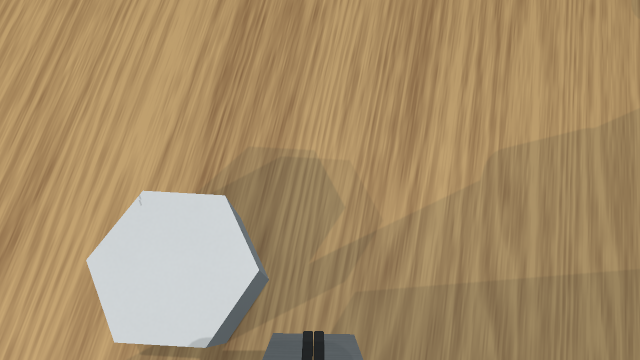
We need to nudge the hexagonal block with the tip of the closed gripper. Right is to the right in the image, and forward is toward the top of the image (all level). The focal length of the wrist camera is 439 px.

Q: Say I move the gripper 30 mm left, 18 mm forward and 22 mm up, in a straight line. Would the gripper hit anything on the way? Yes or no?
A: Yes
